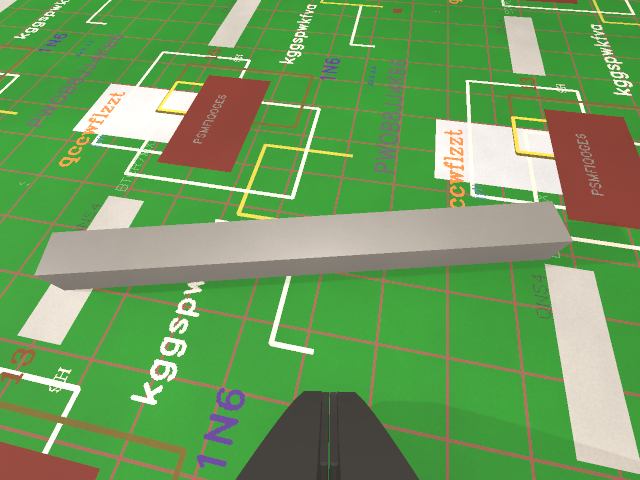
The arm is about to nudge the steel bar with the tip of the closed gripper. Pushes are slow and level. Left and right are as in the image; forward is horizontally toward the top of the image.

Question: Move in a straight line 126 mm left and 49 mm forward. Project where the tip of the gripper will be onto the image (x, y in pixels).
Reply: [2, 259]

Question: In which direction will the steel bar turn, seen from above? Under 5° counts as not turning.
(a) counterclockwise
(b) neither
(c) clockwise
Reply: b
